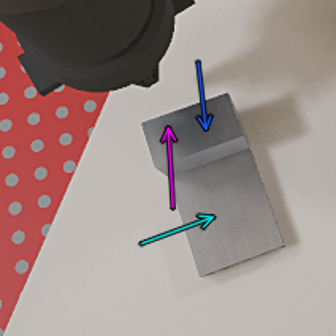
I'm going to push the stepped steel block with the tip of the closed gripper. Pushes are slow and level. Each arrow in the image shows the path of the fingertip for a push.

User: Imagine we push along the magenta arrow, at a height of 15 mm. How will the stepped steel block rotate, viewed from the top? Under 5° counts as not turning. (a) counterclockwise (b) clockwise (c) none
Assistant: b
